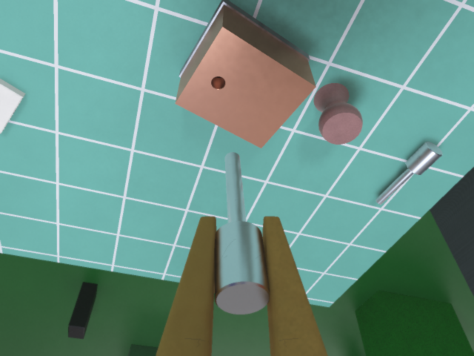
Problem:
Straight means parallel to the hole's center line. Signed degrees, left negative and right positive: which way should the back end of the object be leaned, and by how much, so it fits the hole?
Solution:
-3°
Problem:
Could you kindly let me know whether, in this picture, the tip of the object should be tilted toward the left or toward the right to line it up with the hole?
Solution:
The tip should be tilted toward the right.
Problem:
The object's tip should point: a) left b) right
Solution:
b
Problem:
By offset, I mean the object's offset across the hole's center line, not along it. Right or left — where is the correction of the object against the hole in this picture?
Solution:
Left
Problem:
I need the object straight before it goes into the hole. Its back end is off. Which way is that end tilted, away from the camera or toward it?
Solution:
Toward the camera.
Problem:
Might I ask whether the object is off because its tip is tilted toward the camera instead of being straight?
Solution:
No
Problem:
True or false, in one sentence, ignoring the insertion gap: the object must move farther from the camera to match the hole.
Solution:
True, it must move farther from the camera.
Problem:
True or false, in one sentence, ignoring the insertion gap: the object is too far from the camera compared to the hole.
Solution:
False, it is not too far from the camera.
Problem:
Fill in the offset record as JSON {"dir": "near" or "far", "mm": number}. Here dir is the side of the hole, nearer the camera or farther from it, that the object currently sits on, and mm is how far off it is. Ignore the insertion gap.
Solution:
{"dir": "near", "mm": 5.8}
